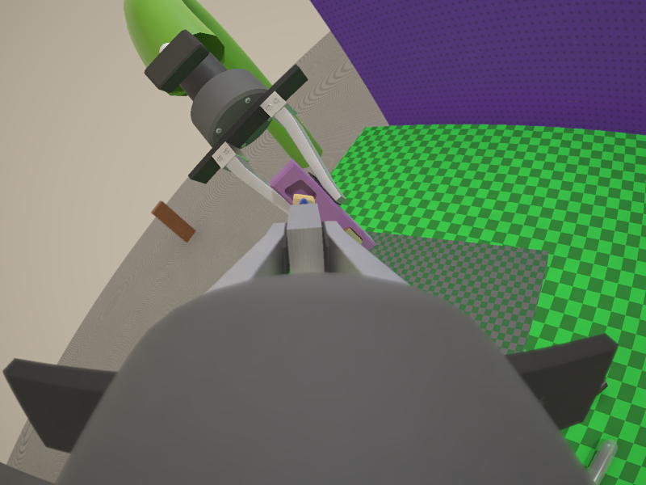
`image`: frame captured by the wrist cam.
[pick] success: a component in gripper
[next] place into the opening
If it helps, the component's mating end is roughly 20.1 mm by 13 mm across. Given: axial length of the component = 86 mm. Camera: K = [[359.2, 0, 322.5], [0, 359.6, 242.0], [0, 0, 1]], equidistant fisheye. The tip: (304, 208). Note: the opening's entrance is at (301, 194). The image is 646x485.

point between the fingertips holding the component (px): (305, 241)
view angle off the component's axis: 14°
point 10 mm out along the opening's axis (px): (303, 198)
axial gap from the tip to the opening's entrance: 24.5 mm
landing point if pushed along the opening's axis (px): (300, 197)
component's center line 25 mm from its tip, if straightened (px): (309, 222)
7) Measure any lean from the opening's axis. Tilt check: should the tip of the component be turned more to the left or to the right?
left
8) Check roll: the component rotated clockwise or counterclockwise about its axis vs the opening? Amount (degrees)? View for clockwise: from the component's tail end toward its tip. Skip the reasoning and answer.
41° clockwise
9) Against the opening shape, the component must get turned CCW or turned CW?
CCW
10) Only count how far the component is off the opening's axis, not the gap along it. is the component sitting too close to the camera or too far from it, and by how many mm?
too far from the camera, 1.8 mm
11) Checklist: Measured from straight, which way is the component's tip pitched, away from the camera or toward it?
The tip is pitched 7° away from the camera.
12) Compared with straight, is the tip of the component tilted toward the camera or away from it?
The tip is tilted 7° away from the camera.
